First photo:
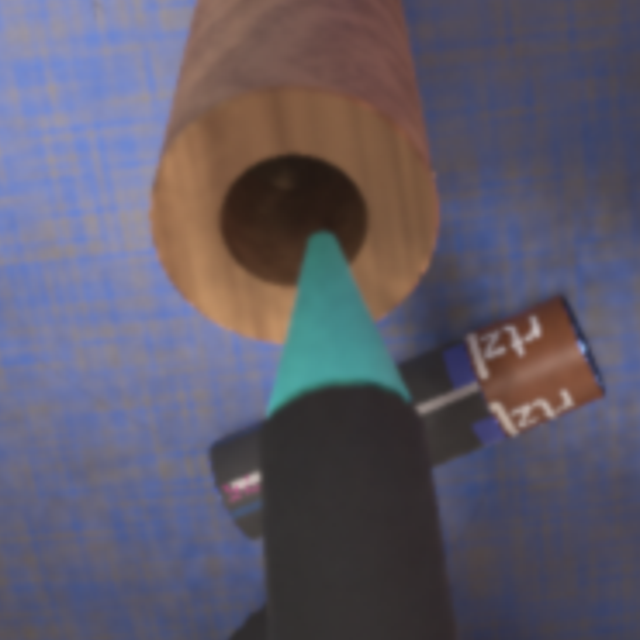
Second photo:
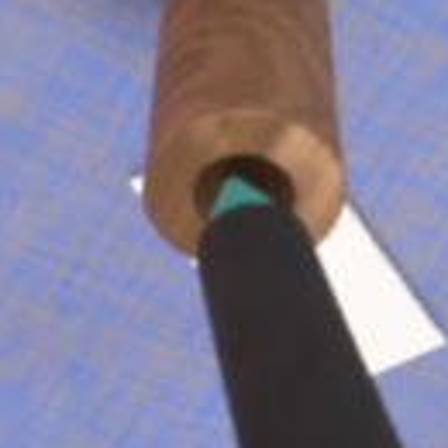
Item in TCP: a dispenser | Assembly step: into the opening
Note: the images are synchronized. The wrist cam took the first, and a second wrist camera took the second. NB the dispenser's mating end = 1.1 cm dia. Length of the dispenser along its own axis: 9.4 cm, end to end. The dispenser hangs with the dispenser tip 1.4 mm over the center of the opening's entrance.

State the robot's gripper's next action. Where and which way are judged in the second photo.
Tilt the dispenser's back end 6° left and 16° away from the camera, pivoting on its tip. Shift the dispenser 1.2 mm right and 2.3 mm away from the camera. Then slide it straight in.
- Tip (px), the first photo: [322, 242]
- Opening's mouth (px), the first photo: [294, 222]
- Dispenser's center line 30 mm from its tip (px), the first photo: [353, 548]
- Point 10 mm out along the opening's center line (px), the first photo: [293, 279]
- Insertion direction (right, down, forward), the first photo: [-0.04, -0.41, 0.91]
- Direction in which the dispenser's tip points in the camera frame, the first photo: [-0.09, -0.65, 0.75]
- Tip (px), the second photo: [233, 186]
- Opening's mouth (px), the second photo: [243, 196]
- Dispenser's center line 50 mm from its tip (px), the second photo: [298, 387]
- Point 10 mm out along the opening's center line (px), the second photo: [243, 248]
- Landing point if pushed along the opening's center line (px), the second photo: [233, 180]
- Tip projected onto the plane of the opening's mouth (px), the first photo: [322, 235]
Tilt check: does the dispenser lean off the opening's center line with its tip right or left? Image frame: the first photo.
Left
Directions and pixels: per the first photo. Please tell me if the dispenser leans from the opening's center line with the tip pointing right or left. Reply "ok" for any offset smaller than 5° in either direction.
ok
